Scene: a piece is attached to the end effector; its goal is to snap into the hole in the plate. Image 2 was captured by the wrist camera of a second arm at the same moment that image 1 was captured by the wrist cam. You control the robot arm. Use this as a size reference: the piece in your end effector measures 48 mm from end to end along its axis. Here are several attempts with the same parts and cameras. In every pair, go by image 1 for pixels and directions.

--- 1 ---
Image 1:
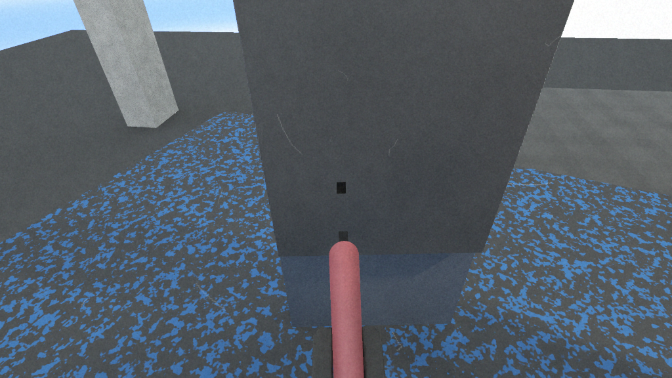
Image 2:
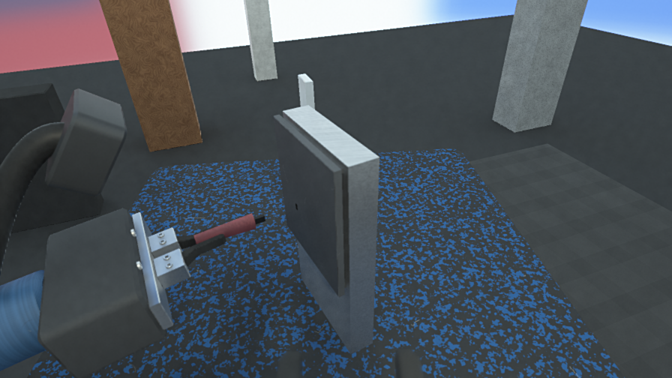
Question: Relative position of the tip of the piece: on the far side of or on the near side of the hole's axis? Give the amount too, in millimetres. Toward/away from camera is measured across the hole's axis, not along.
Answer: 0 mm
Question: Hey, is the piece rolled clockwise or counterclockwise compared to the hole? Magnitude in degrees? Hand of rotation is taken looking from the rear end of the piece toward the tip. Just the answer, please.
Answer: 0°
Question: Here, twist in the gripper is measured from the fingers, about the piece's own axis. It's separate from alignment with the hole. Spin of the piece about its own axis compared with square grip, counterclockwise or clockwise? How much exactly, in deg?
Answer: 0°
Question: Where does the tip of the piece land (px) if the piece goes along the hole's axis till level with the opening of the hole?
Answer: [341, 187]

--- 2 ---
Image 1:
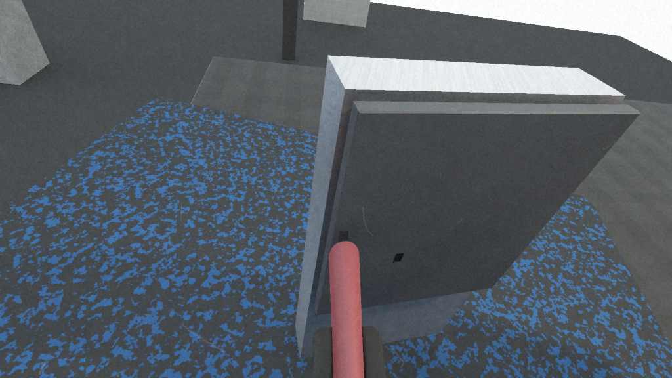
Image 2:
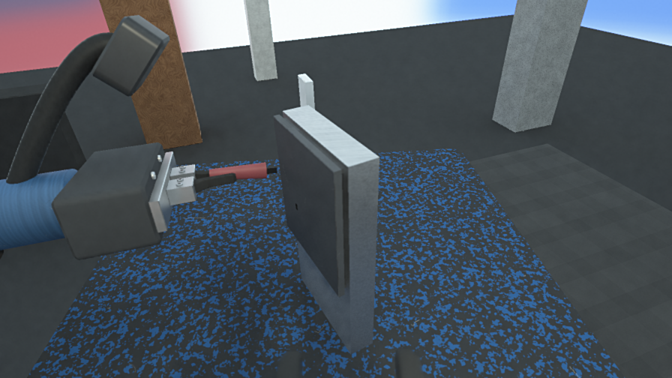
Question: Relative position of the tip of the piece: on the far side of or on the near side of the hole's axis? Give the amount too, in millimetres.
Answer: near side, 29 mm
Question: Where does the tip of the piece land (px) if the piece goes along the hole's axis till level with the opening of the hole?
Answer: [340, 229]
